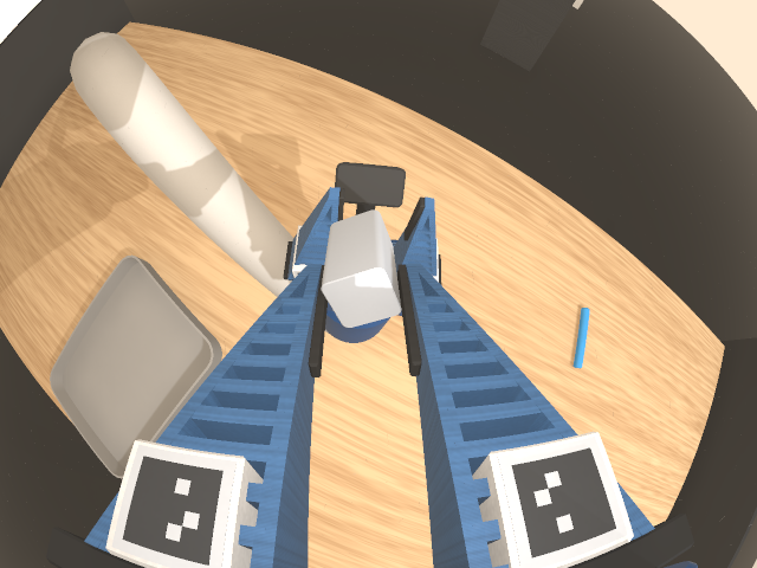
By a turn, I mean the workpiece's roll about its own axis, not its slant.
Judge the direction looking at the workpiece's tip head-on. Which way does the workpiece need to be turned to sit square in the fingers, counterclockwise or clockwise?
Counterclockwise

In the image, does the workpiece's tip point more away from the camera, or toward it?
Away
